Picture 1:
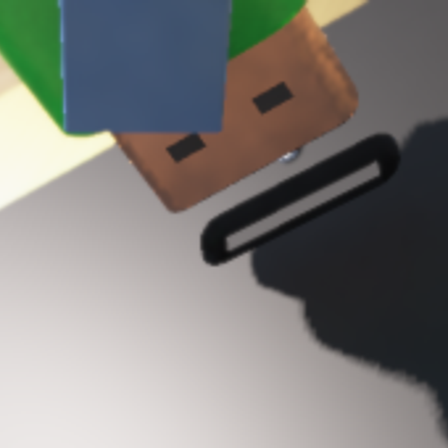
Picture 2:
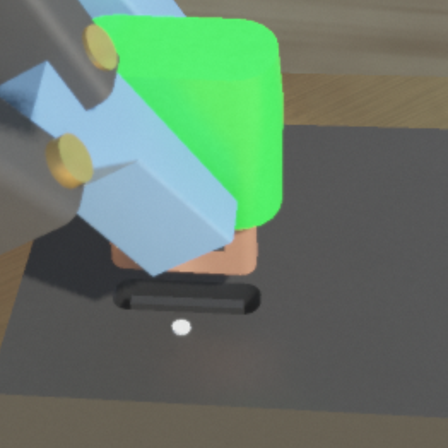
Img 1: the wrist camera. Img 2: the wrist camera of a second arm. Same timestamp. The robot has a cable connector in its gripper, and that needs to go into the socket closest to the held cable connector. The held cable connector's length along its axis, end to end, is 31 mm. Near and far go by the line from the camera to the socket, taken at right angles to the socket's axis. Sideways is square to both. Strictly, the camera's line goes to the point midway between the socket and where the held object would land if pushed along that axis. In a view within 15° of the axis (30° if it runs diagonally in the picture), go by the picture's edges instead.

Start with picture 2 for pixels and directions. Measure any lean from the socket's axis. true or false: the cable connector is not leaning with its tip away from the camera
false

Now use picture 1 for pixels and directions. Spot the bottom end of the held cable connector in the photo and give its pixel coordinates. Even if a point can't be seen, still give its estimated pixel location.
[260, 152]

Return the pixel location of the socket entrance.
[296, 200]

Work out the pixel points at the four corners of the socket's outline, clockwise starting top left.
[197, 224], [392, 124], [404, 174], [203, 274]

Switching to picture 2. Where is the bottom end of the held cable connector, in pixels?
[184, 257]

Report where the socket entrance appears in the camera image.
[186, 296]

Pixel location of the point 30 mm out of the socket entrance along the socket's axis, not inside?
[174, 74]

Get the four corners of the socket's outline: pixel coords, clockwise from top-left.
[117, 278], [262, 284], [259, 315], [110, 308]

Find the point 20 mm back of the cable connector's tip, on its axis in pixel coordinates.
[177, 128]

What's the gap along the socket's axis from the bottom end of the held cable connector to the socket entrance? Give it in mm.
5.7 mm

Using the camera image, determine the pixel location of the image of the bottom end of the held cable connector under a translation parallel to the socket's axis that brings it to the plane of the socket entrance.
[186, 296]

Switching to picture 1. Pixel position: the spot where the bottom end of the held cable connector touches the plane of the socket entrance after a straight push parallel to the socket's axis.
[296, 200]
